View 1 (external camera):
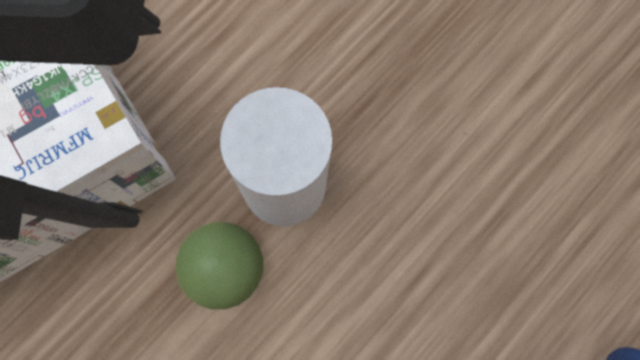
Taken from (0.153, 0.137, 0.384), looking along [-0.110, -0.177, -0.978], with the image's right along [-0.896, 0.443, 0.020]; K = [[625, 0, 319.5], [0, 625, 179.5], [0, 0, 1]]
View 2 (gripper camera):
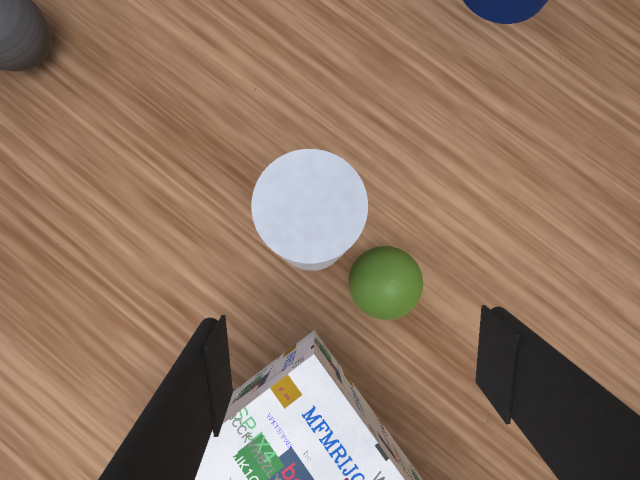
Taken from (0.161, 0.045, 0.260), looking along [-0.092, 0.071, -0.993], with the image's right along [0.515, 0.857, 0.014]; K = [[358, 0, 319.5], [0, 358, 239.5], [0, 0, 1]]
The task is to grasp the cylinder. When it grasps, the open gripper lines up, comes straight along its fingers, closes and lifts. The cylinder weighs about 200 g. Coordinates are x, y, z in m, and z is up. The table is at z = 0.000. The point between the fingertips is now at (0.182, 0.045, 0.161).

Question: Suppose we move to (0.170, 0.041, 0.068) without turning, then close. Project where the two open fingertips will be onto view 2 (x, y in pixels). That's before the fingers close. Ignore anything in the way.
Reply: (251, 302) and (378, 297)

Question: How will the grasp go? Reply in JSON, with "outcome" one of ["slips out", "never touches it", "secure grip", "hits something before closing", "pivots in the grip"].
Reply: {"outcome": "never touches it"}
